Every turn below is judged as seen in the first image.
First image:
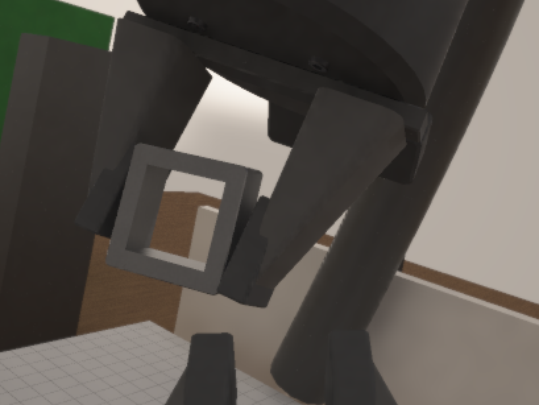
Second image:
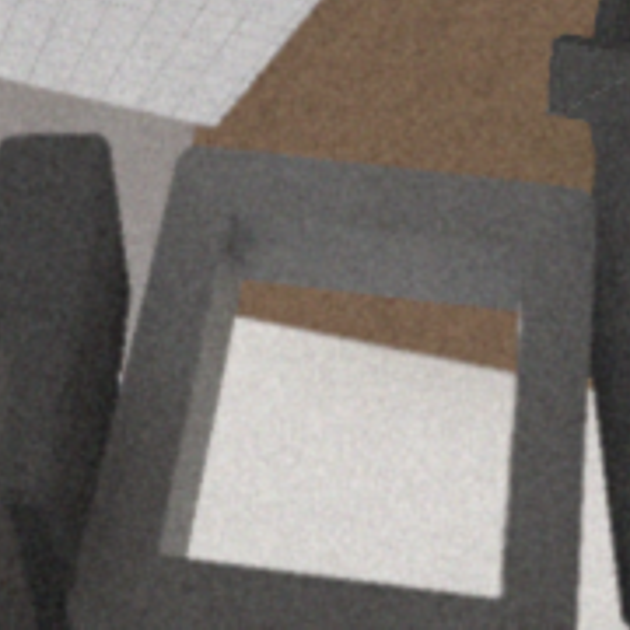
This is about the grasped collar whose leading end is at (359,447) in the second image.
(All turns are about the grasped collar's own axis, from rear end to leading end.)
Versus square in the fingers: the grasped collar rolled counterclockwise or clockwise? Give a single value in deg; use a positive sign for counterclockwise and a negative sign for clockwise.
8.6
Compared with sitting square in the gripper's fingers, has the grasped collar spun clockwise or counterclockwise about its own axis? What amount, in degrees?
8.6 degrees counterclockwise
